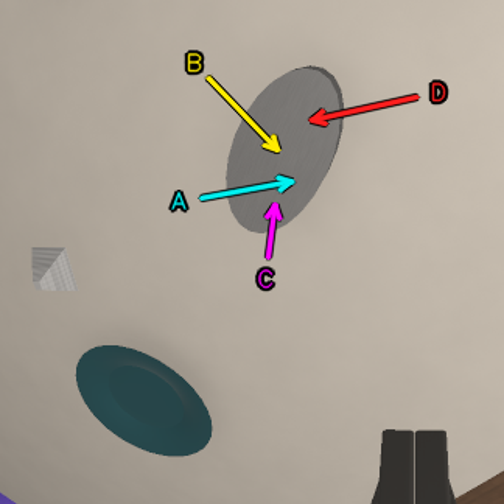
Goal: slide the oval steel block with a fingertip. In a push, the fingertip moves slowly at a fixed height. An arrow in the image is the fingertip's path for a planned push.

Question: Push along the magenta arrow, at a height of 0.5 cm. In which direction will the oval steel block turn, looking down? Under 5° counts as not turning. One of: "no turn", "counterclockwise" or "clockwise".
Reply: no turn
